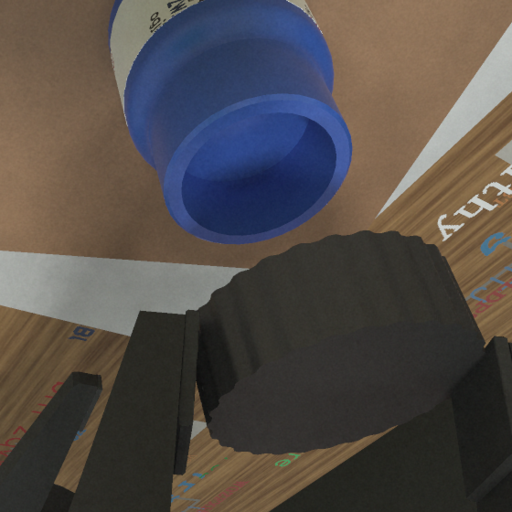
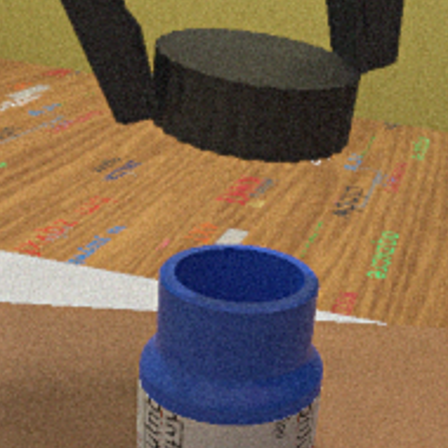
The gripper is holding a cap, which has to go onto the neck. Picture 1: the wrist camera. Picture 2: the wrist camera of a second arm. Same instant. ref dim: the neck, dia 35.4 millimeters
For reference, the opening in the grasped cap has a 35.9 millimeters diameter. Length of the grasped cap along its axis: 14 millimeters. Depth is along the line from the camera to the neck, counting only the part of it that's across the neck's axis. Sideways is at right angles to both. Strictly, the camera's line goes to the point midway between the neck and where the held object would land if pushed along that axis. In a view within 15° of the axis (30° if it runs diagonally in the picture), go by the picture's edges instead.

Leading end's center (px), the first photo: (315, 315)
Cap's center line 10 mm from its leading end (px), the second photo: (257, 77)
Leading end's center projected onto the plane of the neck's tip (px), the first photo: (261, 172)
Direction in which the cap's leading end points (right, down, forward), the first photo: [-0.19, -0.86, 0.48]
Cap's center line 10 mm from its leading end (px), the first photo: (335, 371)
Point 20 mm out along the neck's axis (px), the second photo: (247, 188)
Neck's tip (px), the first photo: (259, 179)
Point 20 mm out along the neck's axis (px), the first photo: (289, 259)
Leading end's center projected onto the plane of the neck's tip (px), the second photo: (239, 270)
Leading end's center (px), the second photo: (251, 124)
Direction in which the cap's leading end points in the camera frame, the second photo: [-0.18, 0.87, 0.45]
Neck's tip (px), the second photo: (240, 273)
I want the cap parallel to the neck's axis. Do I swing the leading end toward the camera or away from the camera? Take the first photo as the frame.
Away
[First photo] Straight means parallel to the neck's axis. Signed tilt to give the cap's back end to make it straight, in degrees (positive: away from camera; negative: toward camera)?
-5°
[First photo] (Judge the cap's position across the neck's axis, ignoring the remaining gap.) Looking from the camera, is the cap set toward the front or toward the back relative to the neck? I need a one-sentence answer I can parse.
It is set toward the front.
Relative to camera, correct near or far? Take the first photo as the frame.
Far
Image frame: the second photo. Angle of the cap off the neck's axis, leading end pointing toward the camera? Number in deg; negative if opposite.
-5
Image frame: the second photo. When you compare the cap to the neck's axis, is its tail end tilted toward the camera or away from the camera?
Toward
